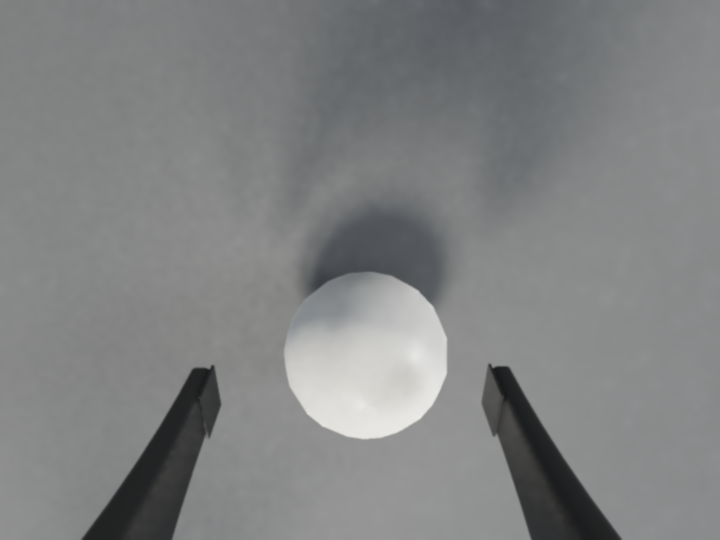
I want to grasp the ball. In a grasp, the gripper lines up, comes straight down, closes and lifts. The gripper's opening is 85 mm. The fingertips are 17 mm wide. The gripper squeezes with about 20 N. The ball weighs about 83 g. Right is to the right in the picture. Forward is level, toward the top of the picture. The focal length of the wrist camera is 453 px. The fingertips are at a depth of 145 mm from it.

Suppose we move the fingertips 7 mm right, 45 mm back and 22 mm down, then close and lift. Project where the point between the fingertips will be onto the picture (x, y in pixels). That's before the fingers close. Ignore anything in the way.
[368, 431]

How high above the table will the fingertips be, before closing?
44 mm

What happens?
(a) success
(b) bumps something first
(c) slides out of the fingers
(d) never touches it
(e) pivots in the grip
c

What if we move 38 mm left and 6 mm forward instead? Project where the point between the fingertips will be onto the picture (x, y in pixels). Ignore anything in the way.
[230, 369]

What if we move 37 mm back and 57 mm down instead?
[352, 361]

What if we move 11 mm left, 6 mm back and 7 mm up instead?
[318, 416]

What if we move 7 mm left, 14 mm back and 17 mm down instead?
[333, 381]

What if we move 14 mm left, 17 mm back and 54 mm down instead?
[319, 330]

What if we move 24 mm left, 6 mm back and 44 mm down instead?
[293, 321]

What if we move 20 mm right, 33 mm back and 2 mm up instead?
[410, 461]

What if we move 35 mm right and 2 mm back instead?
[459, 388]
